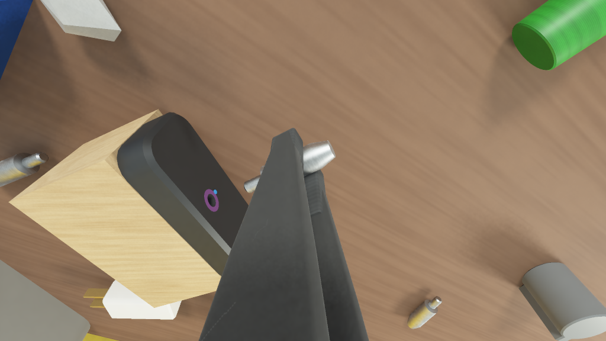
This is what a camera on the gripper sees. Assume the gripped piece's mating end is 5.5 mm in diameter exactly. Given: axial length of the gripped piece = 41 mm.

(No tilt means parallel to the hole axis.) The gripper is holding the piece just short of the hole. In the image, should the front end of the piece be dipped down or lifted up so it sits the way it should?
up
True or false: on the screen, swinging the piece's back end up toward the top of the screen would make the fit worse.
True
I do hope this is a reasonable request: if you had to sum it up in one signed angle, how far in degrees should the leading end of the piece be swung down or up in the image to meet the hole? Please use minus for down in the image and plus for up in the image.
+4°
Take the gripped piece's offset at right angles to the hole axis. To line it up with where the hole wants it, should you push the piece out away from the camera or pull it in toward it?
Pull in
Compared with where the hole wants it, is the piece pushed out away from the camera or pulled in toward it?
Pushed out
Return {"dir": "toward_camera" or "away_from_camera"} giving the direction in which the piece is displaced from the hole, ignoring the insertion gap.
{"dir": "away_from_camera"}
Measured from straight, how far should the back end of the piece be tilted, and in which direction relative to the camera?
3°, away from the camera
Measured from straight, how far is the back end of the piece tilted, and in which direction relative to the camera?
3°, toward the camera
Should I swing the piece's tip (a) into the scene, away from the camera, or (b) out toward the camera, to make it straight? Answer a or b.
b
